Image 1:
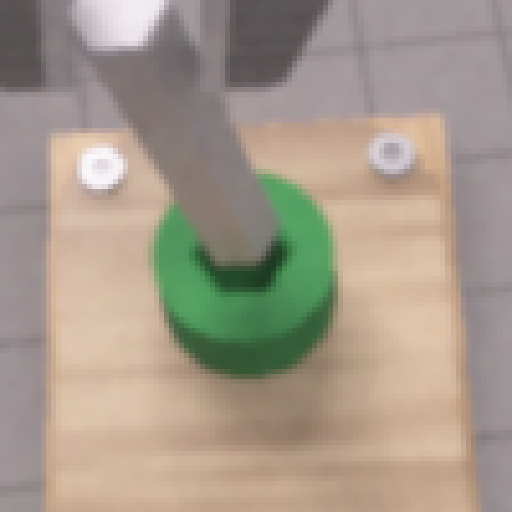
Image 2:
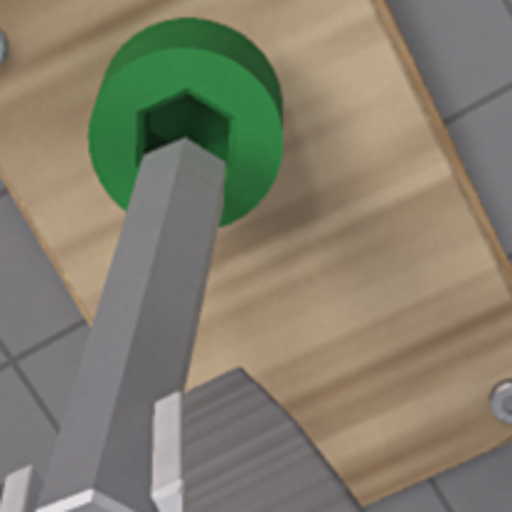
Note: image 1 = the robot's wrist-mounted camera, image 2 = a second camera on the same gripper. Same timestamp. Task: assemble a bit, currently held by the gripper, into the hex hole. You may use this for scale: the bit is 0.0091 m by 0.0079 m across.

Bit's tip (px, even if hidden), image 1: (238, 228)
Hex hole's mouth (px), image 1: (243, 253)
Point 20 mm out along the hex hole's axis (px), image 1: (232, 176)
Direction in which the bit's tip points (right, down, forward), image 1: [0.20, 0.41, 0.89]
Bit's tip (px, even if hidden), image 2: (184, 177)
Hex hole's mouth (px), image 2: (186, 142)
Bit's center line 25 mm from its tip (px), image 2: (150, 310)
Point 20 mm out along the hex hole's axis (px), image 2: (175, 211)
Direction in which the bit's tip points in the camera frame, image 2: [-0.01, -0.51, 0.86]
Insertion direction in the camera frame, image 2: [-0.08, -0.39, 0.92]
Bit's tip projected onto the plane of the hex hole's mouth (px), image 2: (188, 149)
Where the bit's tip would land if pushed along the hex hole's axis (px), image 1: (242, 260)
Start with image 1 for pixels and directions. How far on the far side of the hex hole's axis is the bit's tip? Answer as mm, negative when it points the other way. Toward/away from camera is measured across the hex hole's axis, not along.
-0.7
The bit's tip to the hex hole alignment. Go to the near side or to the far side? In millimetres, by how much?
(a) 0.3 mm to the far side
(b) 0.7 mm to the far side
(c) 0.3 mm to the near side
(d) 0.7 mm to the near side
b
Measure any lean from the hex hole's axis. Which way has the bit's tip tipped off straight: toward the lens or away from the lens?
Away from the lens, by 4°.
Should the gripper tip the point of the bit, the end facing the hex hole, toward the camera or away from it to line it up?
Toward the camera
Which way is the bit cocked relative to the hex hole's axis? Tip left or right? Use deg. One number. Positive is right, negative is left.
+7
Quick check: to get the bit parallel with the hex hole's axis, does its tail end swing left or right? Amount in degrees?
7 deg right
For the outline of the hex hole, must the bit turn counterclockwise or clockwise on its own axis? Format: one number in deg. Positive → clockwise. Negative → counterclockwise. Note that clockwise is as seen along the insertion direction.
0
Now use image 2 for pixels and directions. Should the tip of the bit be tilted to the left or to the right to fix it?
The tip should be tilted to the left.
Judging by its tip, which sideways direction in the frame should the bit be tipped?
Left
